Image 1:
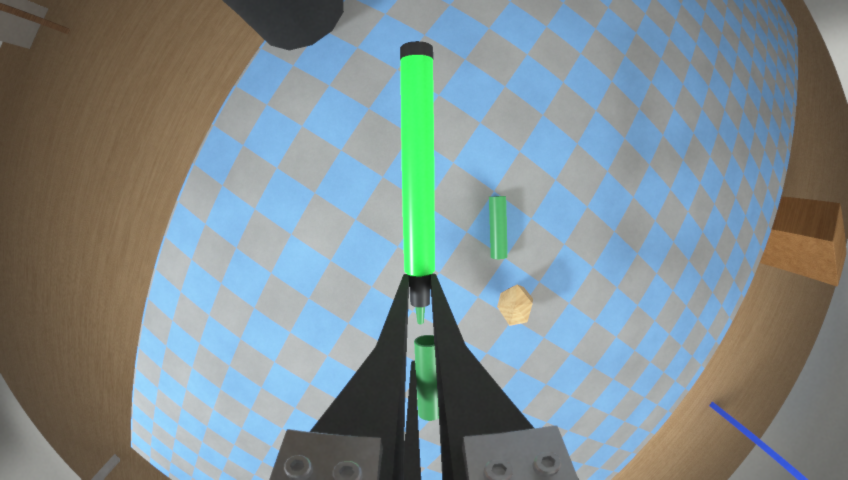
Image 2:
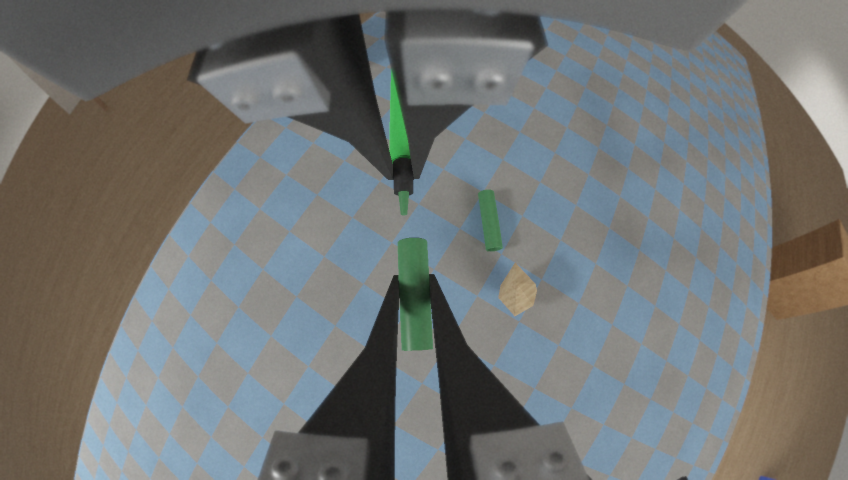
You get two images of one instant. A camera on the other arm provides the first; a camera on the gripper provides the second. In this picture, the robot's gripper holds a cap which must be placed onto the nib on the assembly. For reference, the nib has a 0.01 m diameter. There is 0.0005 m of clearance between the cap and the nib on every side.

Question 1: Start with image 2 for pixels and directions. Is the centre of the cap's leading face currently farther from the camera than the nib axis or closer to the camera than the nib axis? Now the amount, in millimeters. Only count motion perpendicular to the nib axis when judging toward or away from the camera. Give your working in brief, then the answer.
Image 2: leading end at [412, 241], nib at [404, 214]
Image 1: leading end at [427, 340], nib at [420, 322]
Let g be the gap along the axis, d the offset away from image 2's camera, and s the offset to the right in image 2
s ≈ 3.5 mm
In image 2 it looks 12.3 mm out along the axis: 0.96 g + 0.29 d = 12.3
In image 1 it looks 8.8 mm out along the axis: 0.88 g - 0.48 d - 0.02 s = 8.8
Solving: g = 11.8 mm, d = 3.2 mm
Final answer: farther, 3.2 mm
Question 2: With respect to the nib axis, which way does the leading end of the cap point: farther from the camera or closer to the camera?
farther
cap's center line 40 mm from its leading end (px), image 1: [429, 403]
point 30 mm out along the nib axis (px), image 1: [421, 373]
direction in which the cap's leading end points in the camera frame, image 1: [-0.04, -0.99, -0.16]
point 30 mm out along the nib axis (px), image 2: [405, 281]
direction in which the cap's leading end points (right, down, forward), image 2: [-0.05, -0.96, 0.29]
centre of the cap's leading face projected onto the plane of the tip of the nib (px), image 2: [411, 216]
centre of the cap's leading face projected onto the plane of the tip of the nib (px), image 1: [427, 319]
